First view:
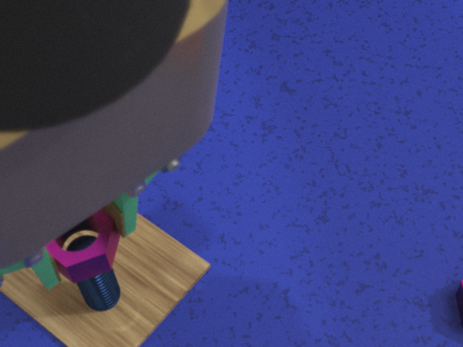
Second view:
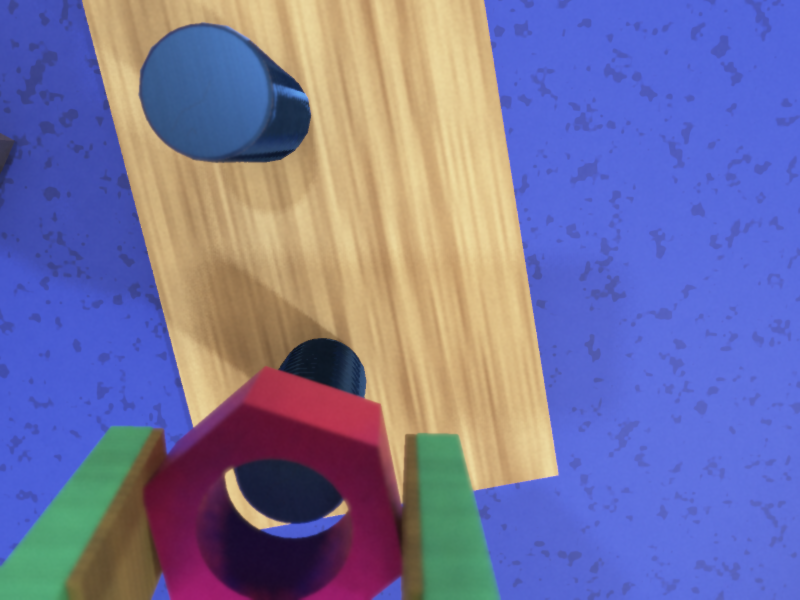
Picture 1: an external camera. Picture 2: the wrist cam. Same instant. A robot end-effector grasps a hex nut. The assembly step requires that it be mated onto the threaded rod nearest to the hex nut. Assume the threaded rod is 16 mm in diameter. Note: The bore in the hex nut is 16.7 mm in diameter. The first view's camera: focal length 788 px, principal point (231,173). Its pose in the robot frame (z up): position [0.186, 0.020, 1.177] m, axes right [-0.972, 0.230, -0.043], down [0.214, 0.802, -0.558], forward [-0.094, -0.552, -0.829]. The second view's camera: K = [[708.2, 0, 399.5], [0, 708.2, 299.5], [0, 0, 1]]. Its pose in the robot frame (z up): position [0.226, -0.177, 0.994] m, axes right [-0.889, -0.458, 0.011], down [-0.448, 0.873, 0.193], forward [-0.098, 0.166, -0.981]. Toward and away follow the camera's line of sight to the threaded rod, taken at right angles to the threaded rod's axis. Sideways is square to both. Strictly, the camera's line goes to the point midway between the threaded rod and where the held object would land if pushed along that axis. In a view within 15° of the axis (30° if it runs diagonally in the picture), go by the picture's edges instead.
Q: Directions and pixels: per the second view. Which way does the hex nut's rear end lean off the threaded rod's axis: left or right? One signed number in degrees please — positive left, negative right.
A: 0.1
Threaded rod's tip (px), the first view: (84,251)
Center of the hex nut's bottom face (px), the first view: (83,249)
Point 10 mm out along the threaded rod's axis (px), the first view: (79,238)
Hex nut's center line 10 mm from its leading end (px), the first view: (78,236)
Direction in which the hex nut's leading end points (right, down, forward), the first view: [0.04, 0.56, 0.83]
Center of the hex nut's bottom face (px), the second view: (291,476)
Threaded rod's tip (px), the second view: (293,470)
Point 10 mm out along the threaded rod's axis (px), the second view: (281,508)
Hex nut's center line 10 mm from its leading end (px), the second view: (279,515)
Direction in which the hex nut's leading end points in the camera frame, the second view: [-0.01, -0.19, 0.98]
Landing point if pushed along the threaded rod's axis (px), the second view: (293,470)
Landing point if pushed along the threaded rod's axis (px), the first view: (84,251)
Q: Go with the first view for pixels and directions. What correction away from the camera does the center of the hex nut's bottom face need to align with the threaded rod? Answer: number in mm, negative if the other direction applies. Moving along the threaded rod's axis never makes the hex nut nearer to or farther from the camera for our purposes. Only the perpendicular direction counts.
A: 0.0
